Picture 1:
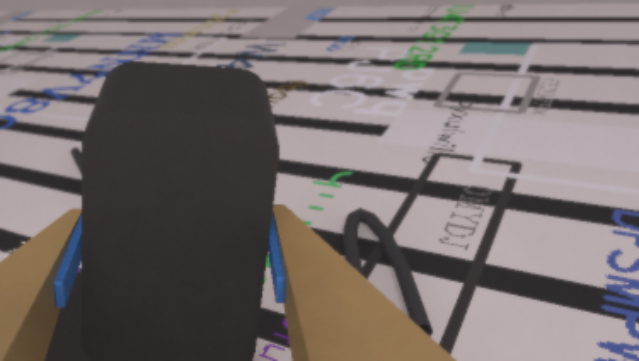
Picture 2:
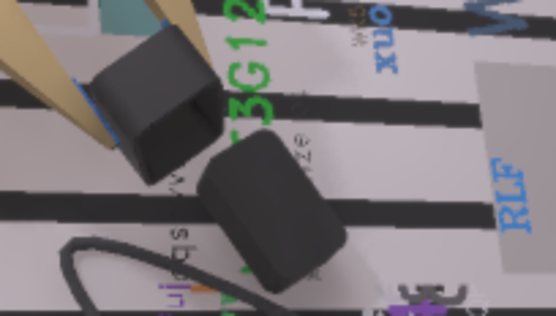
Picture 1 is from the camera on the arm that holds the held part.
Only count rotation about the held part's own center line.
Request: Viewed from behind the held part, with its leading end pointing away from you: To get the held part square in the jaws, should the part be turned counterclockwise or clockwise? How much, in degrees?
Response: 5 degrees counterclockwise
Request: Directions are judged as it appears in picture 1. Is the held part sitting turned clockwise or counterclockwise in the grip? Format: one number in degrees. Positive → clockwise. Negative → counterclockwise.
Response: 5
